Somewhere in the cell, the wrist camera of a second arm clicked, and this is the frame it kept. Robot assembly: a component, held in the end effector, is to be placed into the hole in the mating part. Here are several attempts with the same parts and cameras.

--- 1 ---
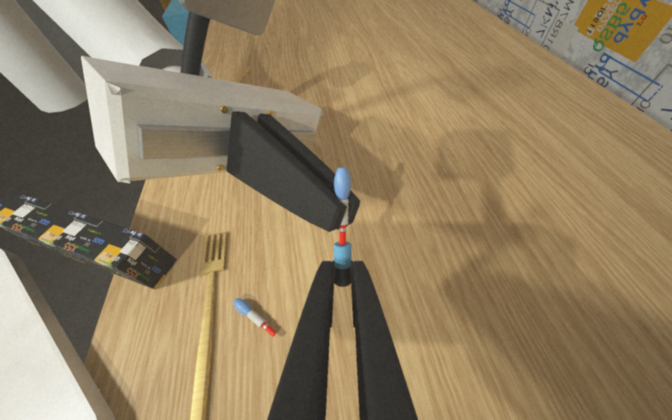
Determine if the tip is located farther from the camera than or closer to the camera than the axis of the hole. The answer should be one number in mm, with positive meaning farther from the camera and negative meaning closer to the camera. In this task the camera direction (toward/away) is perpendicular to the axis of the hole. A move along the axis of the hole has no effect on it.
0.0
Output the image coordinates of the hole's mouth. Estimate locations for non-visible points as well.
(342, 244)
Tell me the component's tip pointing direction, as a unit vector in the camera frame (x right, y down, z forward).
[0.00, 0.97, 0.26]
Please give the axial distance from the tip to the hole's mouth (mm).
0.3 mm

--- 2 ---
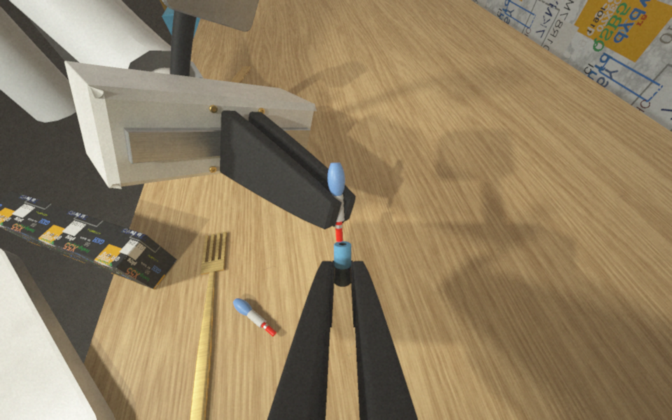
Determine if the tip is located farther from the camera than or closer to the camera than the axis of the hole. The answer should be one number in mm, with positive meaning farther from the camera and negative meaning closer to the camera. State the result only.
-2.9
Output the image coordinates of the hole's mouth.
(342, 244)
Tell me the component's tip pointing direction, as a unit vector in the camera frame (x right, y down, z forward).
[0.05, 0.96, 0.27]
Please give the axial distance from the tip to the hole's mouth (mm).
3.1 mm

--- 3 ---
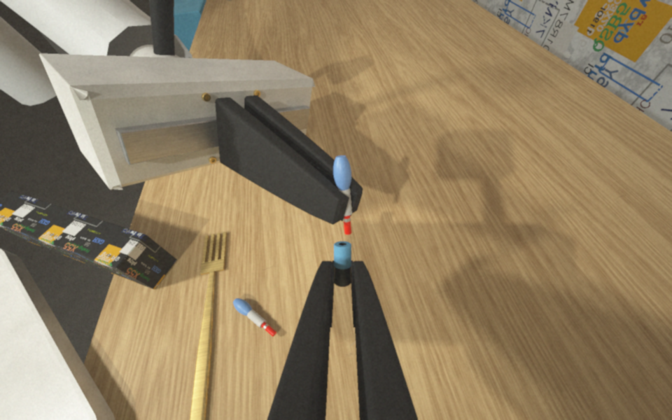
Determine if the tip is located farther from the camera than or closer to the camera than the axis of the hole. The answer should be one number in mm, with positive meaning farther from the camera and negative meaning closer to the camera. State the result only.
-2.5
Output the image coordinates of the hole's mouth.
(342, 244)
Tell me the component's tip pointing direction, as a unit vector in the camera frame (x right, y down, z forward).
[0.09, 0.91, 0.40]
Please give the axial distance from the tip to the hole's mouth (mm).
7.2 mm

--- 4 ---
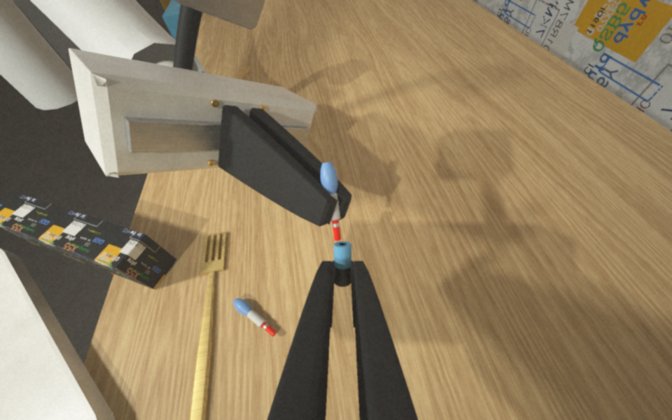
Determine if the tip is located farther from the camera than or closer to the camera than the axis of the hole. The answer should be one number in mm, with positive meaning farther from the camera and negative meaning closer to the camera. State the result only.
-2.9
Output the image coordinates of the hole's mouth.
(342, 244)
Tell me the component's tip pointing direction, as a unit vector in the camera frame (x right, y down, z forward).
[0.13, 0.98, 0.16]
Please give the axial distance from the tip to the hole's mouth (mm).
3.5 mm

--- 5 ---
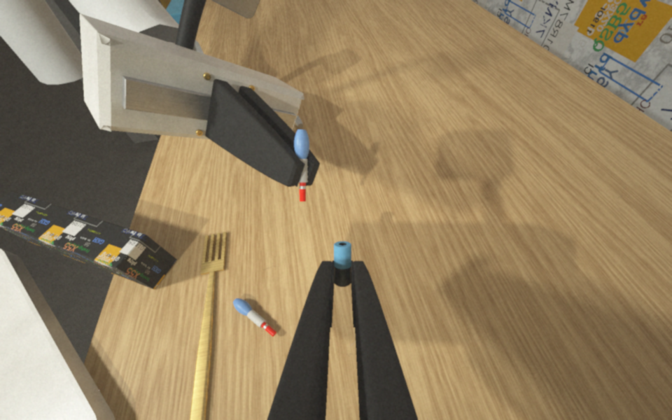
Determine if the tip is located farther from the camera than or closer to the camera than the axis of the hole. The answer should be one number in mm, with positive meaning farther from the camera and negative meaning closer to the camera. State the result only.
21.7
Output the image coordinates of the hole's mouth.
(342, 244)
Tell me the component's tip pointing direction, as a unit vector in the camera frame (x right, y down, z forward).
[-0.02, 0.97, 0.22]
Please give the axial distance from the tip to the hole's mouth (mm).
19.8 mm

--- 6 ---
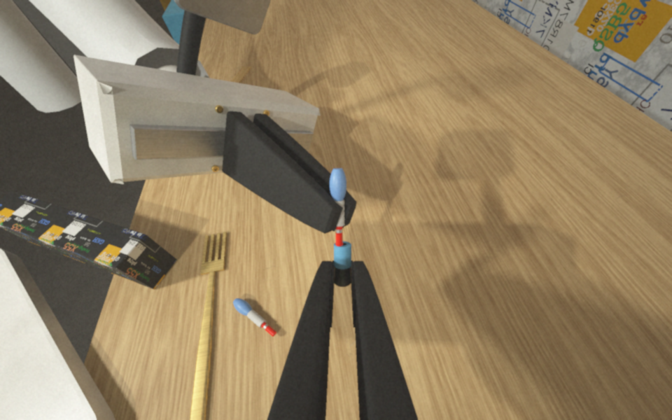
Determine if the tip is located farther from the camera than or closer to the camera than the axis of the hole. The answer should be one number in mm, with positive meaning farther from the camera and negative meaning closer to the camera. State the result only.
-1.8
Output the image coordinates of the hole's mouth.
(342, 244)
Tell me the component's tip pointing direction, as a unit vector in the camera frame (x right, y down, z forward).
[0.01, 0.96, 0.27]
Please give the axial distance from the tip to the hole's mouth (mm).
0.2 mm

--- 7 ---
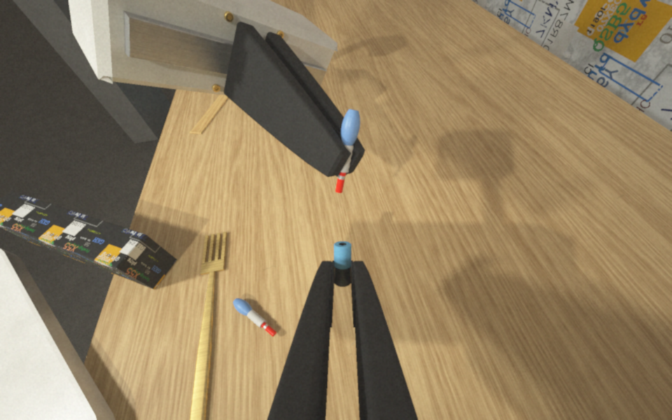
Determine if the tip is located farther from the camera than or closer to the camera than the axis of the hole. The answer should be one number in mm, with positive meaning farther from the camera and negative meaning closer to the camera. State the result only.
2.1
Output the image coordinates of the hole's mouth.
(342, 244)
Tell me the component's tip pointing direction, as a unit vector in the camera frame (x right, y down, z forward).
[-0.18, 0.90, 0.40]
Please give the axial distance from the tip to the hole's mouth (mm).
28.8 mm

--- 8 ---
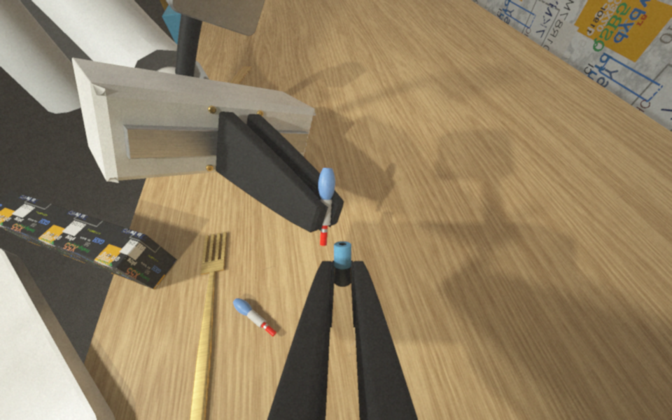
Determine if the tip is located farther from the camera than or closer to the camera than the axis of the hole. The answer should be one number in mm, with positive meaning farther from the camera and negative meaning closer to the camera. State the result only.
-1.7
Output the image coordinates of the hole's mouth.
(342, 244)
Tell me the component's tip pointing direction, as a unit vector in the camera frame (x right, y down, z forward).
[-0.07, 0.98, 0.18]
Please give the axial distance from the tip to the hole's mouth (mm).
0.3 mm
